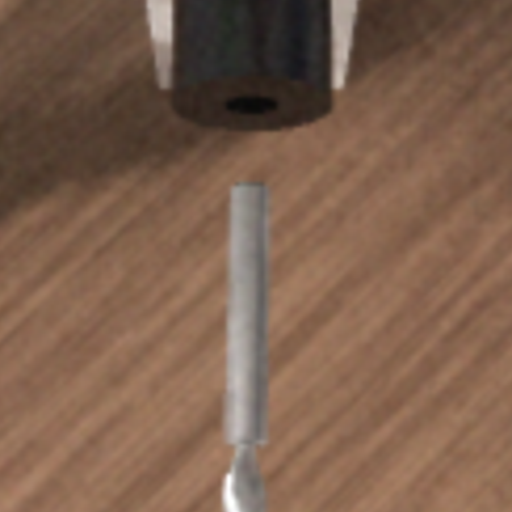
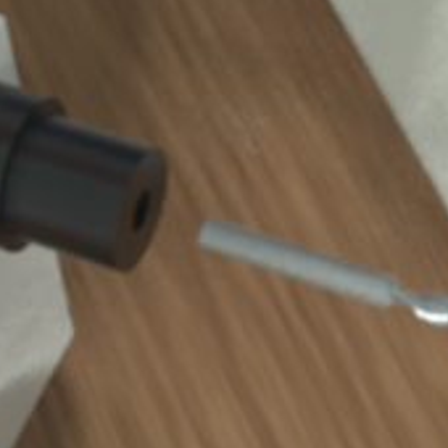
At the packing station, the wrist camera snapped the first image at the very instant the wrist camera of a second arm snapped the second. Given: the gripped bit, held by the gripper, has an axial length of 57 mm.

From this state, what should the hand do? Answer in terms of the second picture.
It's lined up and straight, so slide it straight in.
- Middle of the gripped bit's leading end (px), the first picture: [250, 186]
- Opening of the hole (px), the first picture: [251, 105]
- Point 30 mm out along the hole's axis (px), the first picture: [249, 404]
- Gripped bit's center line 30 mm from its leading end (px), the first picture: [245, 494]
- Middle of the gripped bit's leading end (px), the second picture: [202, 231]
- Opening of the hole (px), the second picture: [141, 210]
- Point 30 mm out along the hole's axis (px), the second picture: [363, 281]
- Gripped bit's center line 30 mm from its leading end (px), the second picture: [426, 304]
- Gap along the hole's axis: 8.4 mm
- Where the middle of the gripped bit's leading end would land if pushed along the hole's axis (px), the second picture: [141, 211]
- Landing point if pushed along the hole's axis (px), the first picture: [251, 105]
